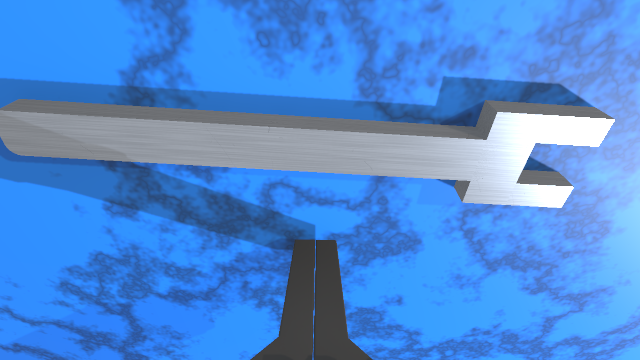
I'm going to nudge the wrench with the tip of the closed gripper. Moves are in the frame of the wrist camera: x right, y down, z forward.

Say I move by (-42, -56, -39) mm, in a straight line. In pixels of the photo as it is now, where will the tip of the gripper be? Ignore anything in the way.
(145, 62)

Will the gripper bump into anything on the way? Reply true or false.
true
